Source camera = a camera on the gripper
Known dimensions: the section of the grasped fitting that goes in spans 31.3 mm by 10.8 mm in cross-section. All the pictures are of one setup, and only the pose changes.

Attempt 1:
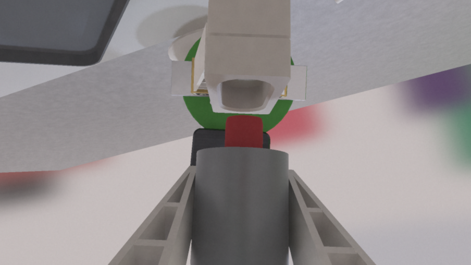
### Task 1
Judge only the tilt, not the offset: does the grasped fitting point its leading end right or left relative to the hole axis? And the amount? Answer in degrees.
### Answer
0 degrees
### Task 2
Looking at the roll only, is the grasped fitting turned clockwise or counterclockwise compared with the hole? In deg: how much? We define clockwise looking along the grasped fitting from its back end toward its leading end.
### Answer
0 degrees
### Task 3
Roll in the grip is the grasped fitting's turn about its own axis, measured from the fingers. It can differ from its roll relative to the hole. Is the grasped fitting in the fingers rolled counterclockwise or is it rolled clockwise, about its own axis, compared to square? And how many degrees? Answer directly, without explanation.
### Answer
0 degrees
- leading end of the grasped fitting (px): (242, 125)
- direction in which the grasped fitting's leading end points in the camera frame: [0.04, -0.98, 0.19]
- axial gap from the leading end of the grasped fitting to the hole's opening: 9.0 mm

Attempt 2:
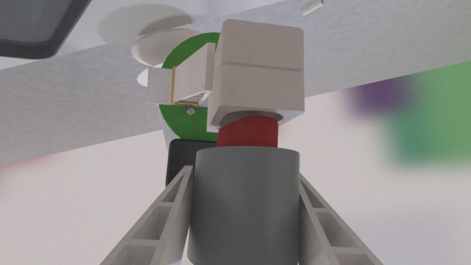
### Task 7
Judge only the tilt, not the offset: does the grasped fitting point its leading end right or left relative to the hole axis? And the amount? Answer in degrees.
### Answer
2 degrees right
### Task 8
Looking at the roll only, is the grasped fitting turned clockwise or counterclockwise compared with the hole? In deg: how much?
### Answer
13 degrees clockwise
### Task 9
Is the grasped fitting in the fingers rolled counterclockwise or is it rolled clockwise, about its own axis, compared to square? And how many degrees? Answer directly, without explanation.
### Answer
22 degrees clockwise
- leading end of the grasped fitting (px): (245, 125)
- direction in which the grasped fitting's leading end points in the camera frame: [0.07, -0.97, 0.21]
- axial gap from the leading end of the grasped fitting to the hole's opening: 0.4 mm

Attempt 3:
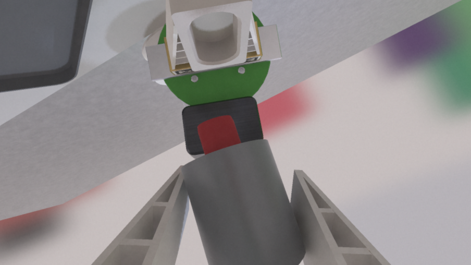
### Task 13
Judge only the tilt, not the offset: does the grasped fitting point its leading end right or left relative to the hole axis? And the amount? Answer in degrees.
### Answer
8 degrees left
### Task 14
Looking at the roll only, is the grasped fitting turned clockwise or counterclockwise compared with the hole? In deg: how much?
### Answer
1 degree clockwise
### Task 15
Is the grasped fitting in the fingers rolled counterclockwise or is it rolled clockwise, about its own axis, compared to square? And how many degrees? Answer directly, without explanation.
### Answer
0 degrees
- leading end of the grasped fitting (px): (216, 128)
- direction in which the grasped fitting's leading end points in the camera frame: [-0.31, -0.93, 0.19]
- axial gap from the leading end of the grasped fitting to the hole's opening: 29.3 mm

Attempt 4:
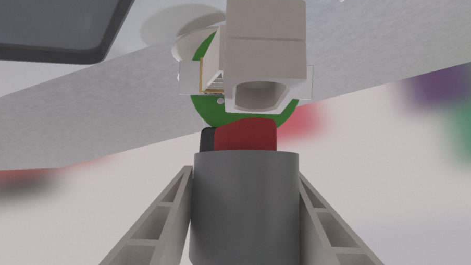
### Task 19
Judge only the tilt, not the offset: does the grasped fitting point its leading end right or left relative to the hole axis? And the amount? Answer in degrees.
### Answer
0 degrees
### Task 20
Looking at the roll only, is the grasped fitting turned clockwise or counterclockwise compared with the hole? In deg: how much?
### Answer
23 degrees clockwise
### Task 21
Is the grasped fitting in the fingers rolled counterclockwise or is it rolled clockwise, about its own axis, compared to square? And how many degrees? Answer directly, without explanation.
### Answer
23 degrees clockwise
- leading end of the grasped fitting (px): (242, 125)
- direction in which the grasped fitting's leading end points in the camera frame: [0.03, -0.98, 0.17]
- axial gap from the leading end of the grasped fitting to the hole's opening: 9.6 mm

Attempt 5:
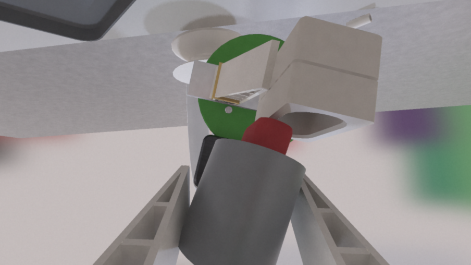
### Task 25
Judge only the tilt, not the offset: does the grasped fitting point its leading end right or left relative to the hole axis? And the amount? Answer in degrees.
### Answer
9 degrees right
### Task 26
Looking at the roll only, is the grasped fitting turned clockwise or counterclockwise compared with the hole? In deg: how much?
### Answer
1 degree clockwise
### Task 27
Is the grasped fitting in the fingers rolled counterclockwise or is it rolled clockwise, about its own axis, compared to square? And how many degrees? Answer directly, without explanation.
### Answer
8 degrees clockwise
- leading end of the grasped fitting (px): (266, 129)
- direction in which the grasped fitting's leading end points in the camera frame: [0.35, -0.91, 0.20]
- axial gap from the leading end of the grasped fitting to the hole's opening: 1.9 mm

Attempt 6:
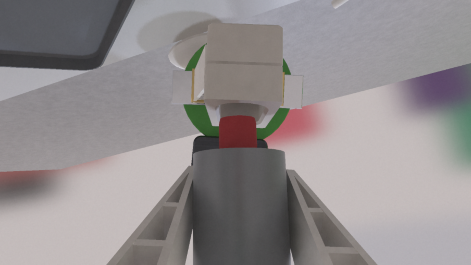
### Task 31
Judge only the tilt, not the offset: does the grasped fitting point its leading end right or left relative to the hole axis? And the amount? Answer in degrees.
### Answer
3 degrees left
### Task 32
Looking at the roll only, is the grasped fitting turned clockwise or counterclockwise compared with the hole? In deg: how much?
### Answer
4 degrees counterclockwise
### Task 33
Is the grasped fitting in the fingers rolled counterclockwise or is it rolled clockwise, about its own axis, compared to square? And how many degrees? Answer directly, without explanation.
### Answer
4 degrees counterclockwise
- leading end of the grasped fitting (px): (238, 125)
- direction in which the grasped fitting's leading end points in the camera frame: [-0.02, -0.98, 0.18]
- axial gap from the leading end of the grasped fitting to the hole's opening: 4.7 mm
